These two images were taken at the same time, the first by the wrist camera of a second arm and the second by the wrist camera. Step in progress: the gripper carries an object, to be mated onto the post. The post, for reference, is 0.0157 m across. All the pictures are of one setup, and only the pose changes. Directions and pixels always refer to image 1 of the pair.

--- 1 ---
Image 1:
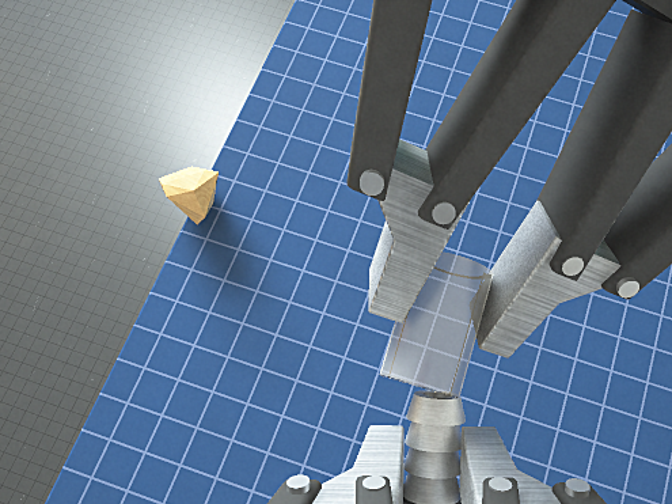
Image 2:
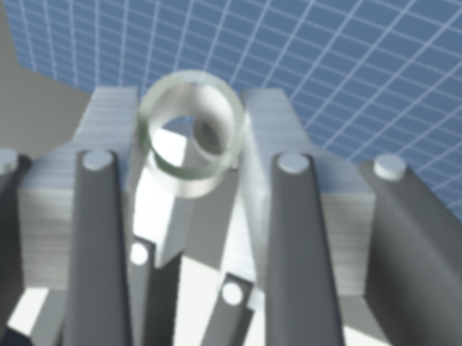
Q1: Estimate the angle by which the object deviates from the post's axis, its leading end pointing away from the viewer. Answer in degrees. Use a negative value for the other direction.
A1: -10
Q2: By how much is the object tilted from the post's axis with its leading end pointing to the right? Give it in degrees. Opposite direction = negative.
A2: -12
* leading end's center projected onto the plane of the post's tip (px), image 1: (418, 398)
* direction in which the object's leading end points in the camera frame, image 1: [-0.28, 0.95, -0.10]
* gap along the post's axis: 2.9 mm

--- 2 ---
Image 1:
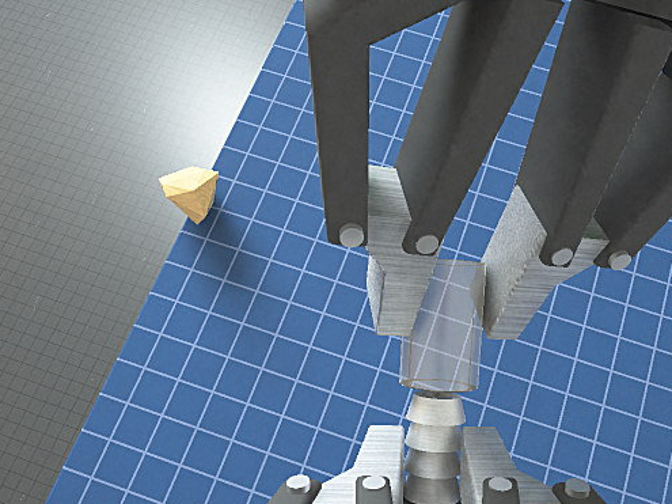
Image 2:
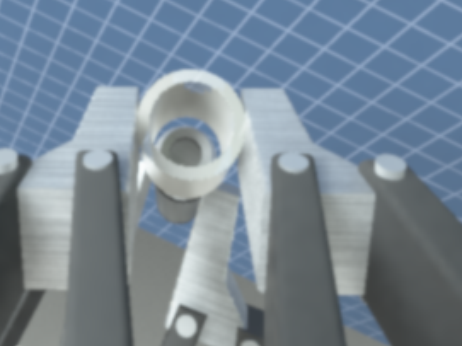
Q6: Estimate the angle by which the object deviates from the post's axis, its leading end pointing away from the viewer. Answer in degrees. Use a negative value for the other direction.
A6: 0
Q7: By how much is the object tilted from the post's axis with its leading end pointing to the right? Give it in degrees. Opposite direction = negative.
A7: 0
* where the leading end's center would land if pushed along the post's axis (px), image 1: (437, 394)
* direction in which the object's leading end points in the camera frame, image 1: [-0.06, 1.00, 0.06]
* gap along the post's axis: 2.5 mm

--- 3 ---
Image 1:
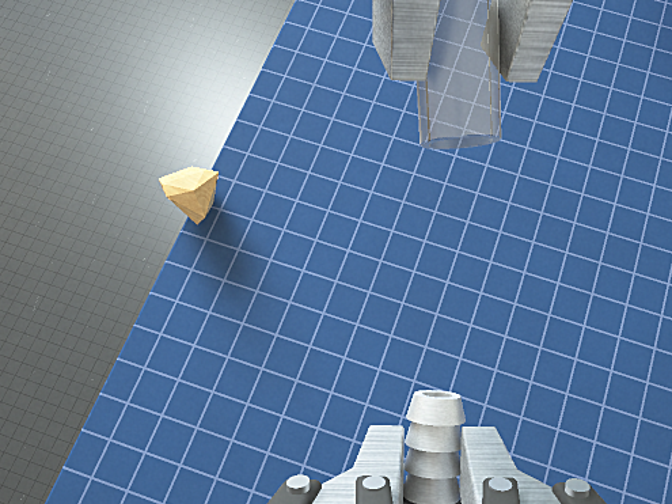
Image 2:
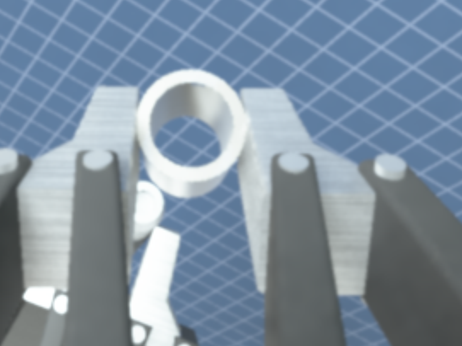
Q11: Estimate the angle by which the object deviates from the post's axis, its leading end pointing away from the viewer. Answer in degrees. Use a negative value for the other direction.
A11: 9
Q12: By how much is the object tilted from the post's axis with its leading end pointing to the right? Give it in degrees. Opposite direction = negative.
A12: 6
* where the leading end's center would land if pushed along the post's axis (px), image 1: (444, 394)
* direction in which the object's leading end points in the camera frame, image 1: [0.07, 0.98, 0.21]
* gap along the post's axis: 64.8 mm
